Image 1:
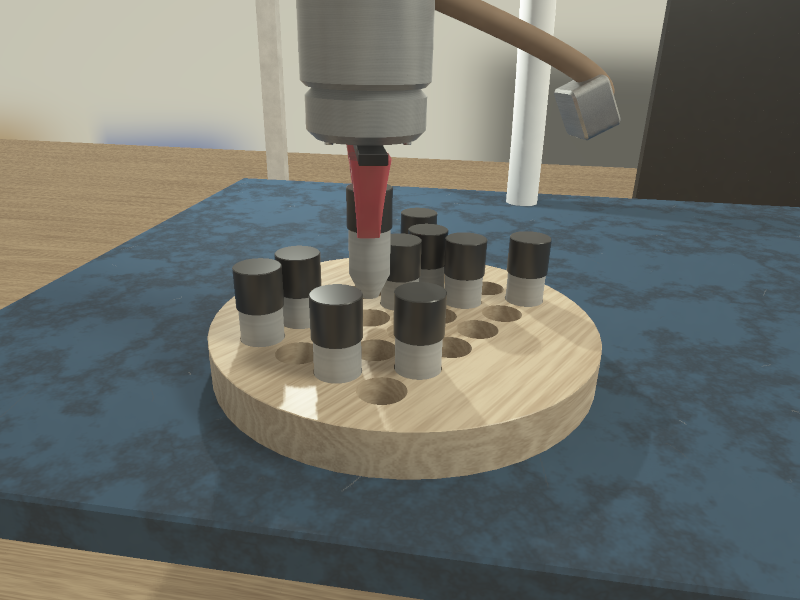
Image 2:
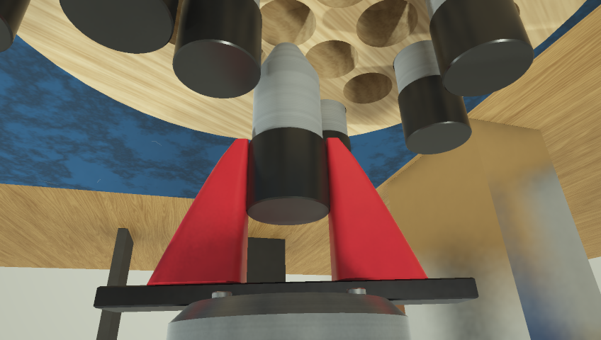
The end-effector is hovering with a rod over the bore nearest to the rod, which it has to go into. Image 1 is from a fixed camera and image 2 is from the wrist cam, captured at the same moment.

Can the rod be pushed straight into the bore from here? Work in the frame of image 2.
Yes. It's lined up and straight, so guide it straight in.
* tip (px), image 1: (369, 295)
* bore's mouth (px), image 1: (369, 317)
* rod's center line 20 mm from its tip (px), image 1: (369, 266)
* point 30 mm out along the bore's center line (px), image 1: (369, 275)
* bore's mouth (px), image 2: (285, 24)
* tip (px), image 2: (286, 52)
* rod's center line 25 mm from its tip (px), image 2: (286, 100)
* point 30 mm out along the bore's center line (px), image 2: (286, 78)
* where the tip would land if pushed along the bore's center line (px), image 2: (285, 24)
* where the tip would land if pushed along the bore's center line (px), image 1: (369, 317)
